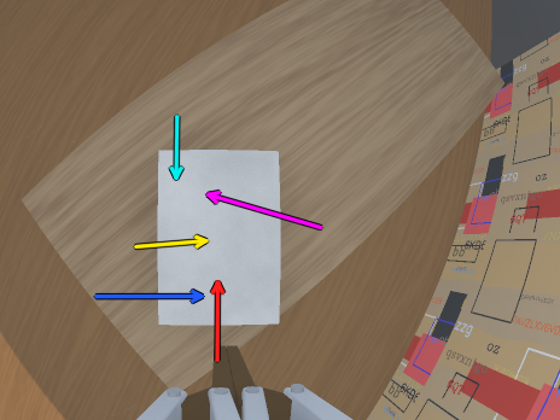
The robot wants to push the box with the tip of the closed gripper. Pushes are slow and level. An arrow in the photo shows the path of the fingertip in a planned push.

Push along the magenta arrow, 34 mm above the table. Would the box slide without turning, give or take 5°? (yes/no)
no
